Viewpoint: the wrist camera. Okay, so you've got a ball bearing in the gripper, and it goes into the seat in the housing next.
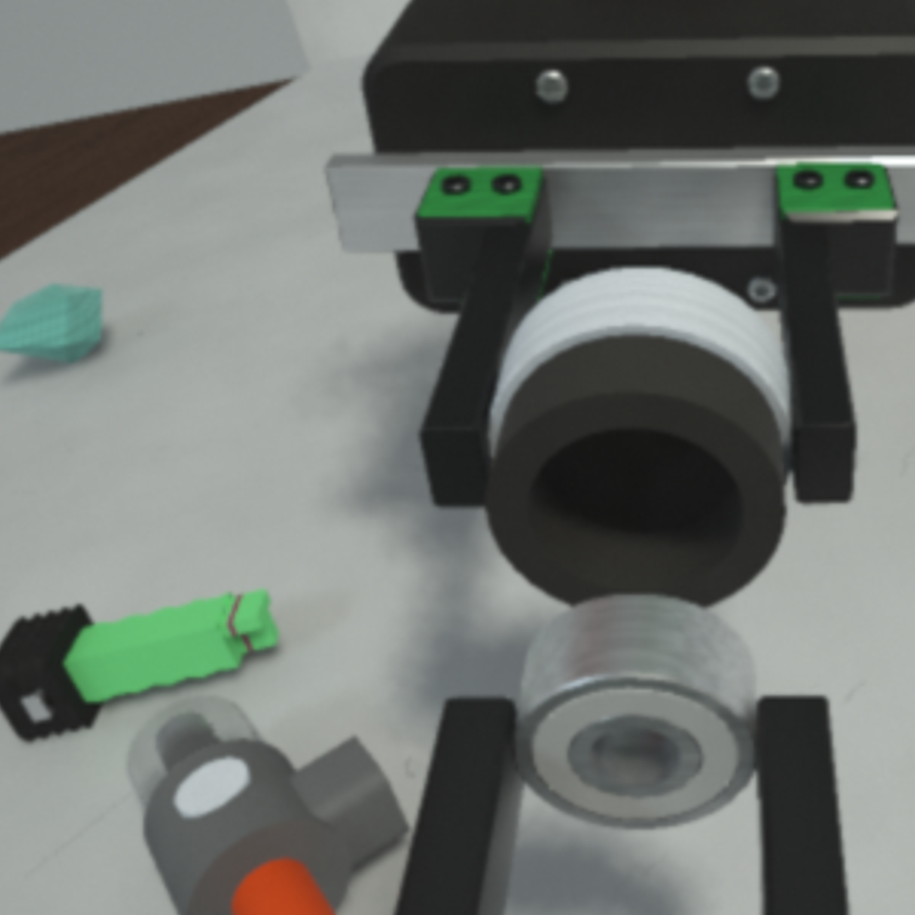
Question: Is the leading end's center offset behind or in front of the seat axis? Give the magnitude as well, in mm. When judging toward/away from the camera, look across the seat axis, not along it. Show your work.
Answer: Leading end at [640, 675], seat at [636, 514]
Gap along the axis ≈ 18.4 mm
Pushed straight in, it lands at [648, 553]
Its miss has a component of 38.2 px away from the viewer
Scale that way ≈ 6.45 px/mm
Offset = 38.2 / 6.45 = 5.9 mm
So: behind, 5.9 mm
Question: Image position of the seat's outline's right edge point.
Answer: [743, 521]
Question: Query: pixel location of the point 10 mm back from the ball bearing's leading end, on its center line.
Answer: [635, 755]
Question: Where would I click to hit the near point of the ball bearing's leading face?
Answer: [647, 594]
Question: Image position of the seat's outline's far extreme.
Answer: [630, 590]
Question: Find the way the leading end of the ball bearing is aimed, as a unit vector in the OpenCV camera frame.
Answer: [0.01, -0.59, 0.81]
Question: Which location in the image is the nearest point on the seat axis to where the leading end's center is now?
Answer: [625, 635]
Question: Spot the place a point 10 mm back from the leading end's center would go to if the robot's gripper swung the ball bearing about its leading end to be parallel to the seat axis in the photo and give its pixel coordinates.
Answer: [635, 755]
